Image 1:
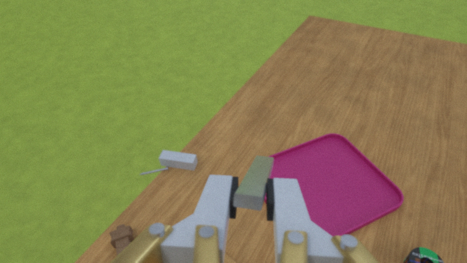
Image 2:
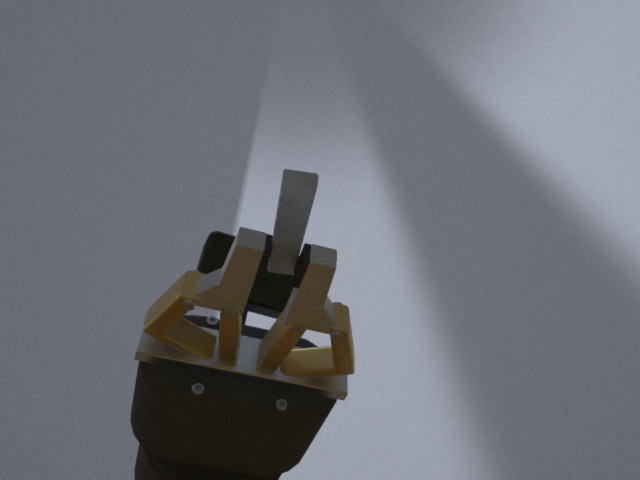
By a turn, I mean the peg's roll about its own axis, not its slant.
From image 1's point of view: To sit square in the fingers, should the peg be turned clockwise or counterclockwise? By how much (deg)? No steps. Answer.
Counterclockwise, 3°
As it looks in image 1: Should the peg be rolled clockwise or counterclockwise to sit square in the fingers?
Counterclockwise
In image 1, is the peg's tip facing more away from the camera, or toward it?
Away
